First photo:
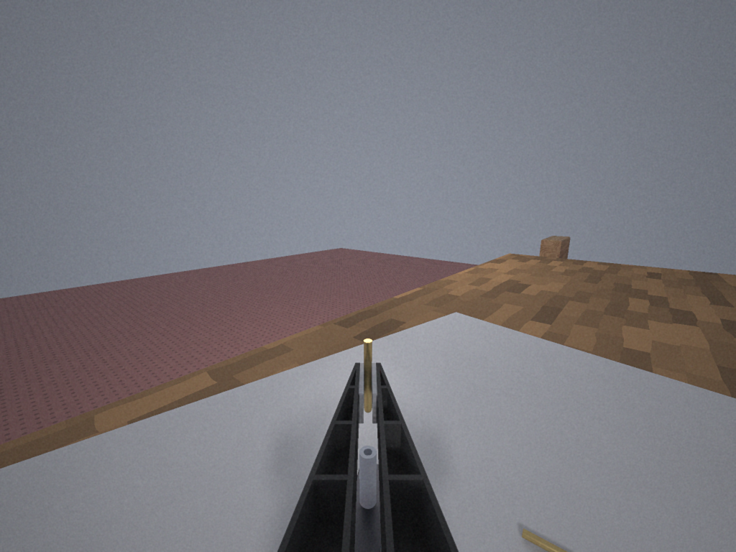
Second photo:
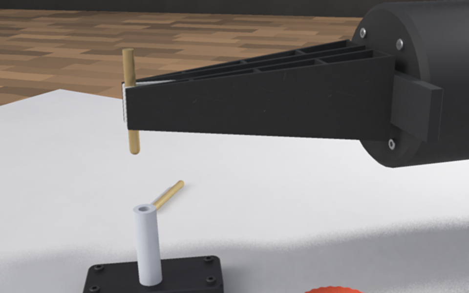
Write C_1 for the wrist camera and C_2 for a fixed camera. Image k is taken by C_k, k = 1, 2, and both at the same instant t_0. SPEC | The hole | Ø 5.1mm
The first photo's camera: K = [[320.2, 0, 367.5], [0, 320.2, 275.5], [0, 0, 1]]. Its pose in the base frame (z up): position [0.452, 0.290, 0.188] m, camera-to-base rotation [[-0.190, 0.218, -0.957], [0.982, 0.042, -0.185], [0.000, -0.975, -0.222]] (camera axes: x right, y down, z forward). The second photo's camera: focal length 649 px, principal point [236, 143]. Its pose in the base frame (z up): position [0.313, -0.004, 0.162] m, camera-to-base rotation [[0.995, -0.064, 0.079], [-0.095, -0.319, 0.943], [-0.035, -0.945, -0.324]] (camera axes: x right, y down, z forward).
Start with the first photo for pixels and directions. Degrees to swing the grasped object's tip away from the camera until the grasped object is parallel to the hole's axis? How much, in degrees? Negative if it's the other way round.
-1

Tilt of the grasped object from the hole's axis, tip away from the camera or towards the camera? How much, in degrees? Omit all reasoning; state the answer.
1° away

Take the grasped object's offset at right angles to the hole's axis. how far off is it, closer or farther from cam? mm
farther, 1.9 mm

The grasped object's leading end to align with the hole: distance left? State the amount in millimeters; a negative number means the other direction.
0.0

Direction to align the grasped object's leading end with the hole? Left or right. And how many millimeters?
0.0 mm
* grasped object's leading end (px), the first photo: [368, 411]
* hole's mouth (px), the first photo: [367, 451]
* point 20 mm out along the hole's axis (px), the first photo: [367, 422]
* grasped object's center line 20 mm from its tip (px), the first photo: [368, 381]
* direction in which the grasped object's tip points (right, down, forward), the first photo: [0.00, 0.97, 0.24]
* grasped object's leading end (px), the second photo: [135, 154]
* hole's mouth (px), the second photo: [144, 208]
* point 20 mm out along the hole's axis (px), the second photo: [140, 166]
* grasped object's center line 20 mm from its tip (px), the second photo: [132, 109]
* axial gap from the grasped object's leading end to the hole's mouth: 25.5 mm
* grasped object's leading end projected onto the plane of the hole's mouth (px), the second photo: [140, 209]
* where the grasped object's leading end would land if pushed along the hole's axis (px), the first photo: [368, 449]
